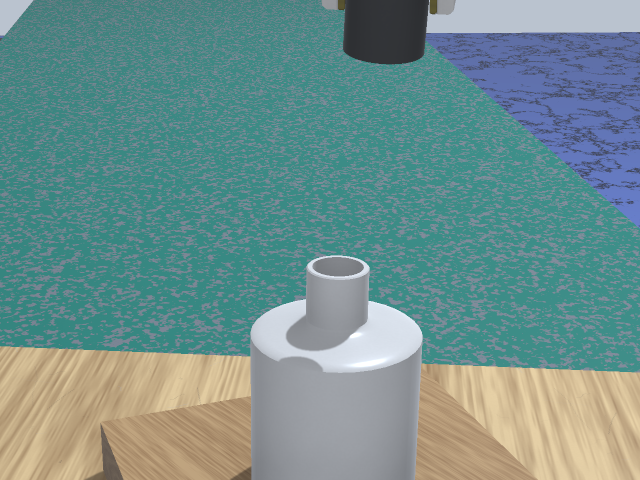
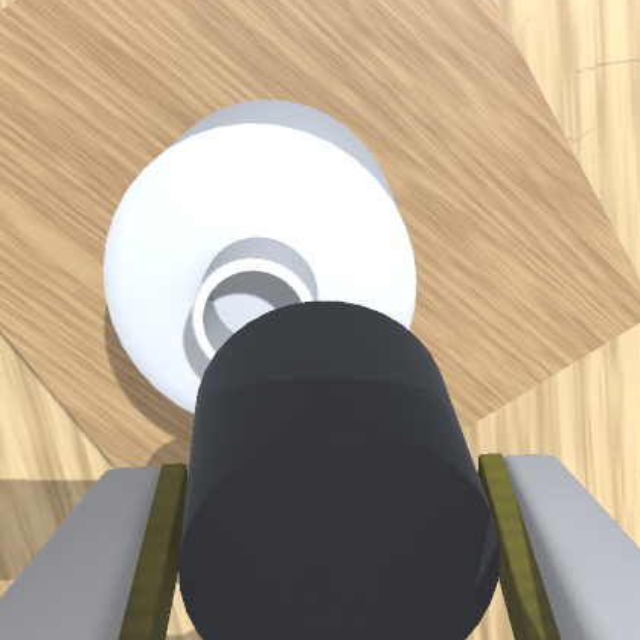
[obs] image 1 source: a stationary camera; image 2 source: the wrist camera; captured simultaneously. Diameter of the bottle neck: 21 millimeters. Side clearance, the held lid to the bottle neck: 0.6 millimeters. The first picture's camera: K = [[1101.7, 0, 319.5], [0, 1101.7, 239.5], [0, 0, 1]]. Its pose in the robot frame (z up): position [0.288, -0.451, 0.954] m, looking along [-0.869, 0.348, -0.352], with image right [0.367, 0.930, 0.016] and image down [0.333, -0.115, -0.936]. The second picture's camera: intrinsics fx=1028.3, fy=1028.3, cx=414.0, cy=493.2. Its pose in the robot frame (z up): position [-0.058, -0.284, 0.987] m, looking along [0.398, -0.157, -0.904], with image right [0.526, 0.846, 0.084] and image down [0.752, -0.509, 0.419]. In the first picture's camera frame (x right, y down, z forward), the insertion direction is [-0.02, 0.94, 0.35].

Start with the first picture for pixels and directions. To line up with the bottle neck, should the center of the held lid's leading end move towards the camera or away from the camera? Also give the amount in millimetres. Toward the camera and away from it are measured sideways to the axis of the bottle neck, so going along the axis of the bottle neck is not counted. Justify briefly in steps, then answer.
The first picture: leading end at (383, 51), bottle neck at (338, 266)
The second picture: leading end at (323, 419), bottle neck at (255, 321)
Let g be the gap along the axis, d the offset away from the first picture's camera, and s the offset to the right in the first picture
s ≈ 12.6 mm
In the first picture it looks 68.2 mm out along the axis: 0.93 g + 0.37 d - 0.01 s = 68.2
In the second picture it looks 8.0 mm out along the axis: 0.27 g - 0.89 d - 0.38 s = 8.0
Solving: g = 70.7 mm, d = 7.1 mm
Final answer: Towards, 7.1 mm

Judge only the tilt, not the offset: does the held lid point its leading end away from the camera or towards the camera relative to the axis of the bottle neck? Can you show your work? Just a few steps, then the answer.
If it were straight, the held lid would be seen about 79° from end-on
It's seen about 72° from end-on
Its back end leans 79 - 72 = 7° towards the camera, so its leading end points away from the camera
Final answer: Away

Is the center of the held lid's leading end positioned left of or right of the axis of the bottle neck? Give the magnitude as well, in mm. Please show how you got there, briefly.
Leading end at (383, 51), bottle neck at (338, 266)
Gap along the axis ≈ 70.7 mm
Pushed straight on, it lands at (375, 259)
Its miss has a component of 37.6 px right
Scale that way ≈ 2.99 px/mm
Offset = 37.6 / 2.99 = 12.6 mm
Final answer: Right, 12.6 mm
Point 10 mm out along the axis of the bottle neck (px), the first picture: (338, 238)
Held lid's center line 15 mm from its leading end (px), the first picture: (386, 4)
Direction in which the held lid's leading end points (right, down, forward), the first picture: [-0.04, 0.88, 0.47]
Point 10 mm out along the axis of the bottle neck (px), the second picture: (251, 338)
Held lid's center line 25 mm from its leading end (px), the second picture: (341, 559)
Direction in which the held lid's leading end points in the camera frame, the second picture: [-0.13, -0.52, 0.84]
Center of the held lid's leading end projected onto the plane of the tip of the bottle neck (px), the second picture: (321, 266)
